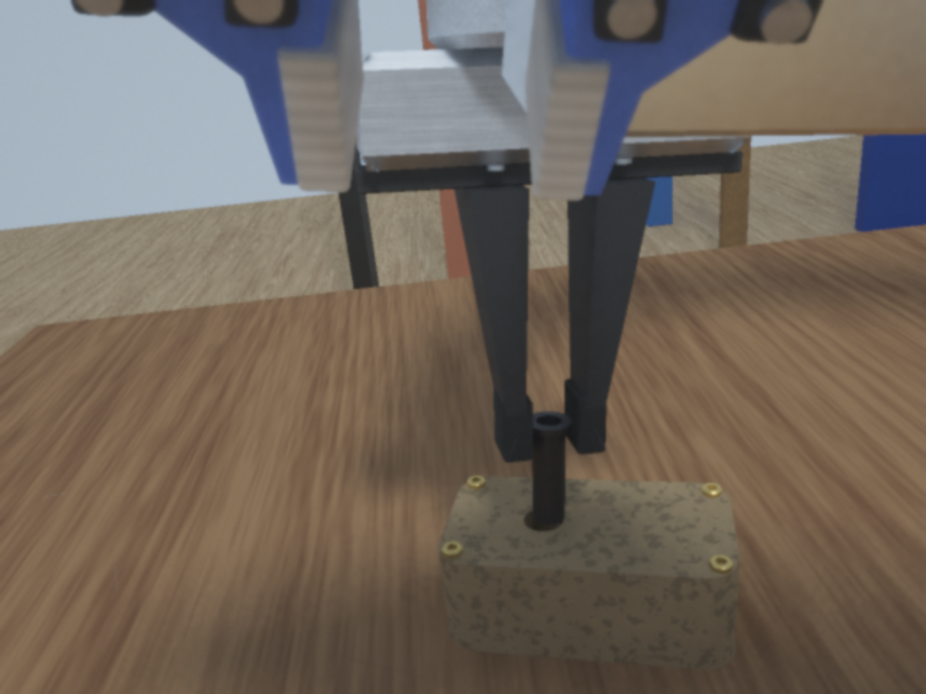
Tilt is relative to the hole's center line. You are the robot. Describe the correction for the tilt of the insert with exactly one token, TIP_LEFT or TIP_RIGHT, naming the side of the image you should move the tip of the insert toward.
TIP_RIGHT
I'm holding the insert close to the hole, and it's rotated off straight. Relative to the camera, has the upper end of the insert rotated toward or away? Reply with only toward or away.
away
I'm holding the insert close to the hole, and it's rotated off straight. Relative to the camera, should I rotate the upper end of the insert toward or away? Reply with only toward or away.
toward
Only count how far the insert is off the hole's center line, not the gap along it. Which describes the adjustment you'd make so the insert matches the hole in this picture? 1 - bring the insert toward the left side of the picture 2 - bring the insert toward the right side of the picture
1
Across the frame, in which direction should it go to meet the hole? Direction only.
left
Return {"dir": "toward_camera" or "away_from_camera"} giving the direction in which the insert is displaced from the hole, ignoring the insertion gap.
{"dir": "toward_camera"}
